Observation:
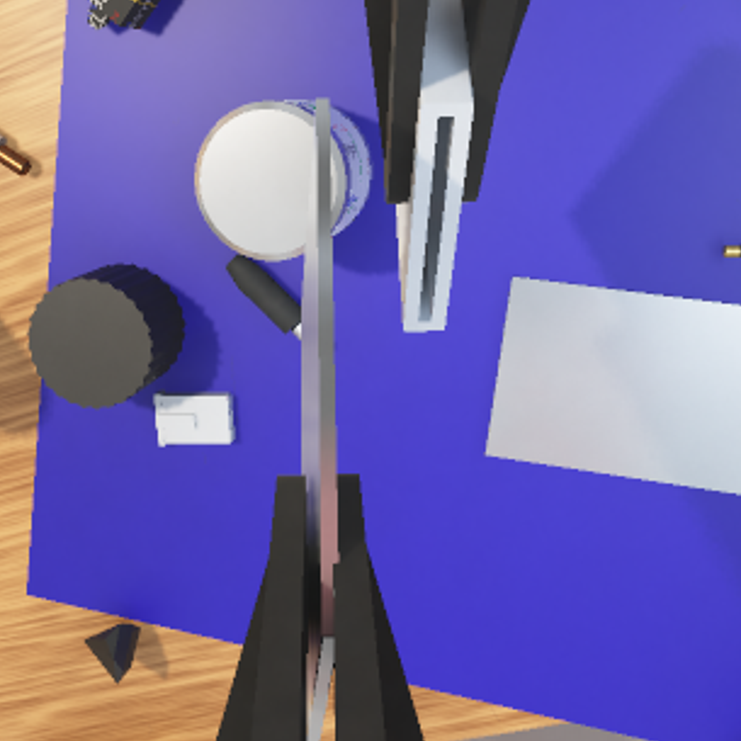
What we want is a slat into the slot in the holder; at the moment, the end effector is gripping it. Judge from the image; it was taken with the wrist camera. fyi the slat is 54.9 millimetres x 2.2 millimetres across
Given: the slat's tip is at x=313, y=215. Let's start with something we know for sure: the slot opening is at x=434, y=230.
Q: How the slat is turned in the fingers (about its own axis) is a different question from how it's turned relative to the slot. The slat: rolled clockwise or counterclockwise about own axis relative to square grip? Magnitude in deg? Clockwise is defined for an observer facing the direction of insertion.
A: Clockwise, 4 degrees

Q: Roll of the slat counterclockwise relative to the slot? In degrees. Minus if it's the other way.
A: -4

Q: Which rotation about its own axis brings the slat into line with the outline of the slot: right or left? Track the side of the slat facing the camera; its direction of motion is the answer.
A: Left

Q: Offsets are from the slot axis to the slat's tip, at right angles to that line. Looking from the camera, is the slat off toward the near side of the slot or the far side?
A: Near side

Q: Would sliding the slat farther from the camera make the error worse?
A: No

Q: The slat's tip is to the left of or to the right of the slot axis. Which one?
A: Left

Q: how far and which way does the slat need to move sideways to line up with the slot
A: 22 mm right
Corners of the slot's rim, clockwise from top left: x=438, y=117, x=454, y=116, x=431, y=322, x=417, y=322
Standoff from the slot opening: 2 mm
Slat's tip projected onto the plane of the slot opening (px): x=313, y=209
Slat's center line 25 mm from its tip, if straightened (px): x=314, y=325
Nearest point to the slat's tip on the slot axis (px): x=434, y=237
